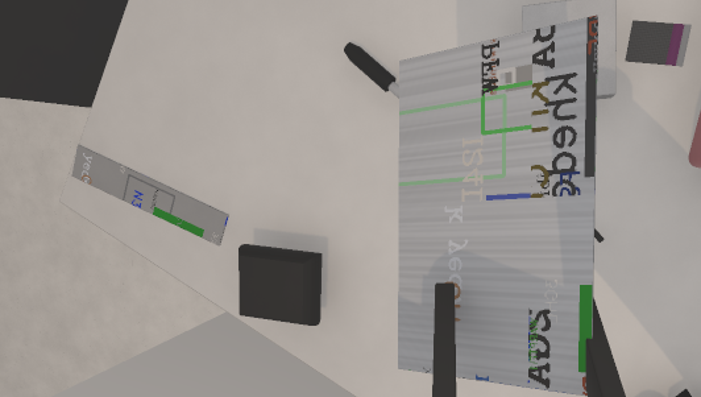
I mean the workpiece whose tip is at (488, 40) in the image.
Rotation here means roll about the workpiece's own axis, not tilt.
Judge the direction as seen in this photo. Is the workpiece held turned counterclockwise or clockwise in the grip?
Counterclockwise

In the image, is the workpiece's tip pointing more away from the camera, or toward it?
Away

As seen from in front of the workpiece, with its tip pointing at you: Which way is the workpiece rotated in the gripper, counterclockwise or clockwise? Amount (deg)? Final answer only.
Clockwise, 30 degrees

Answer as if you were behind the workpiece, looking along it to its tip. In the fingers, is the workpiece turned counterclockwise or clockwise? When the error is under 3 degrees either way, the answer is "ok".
Counterclockwise
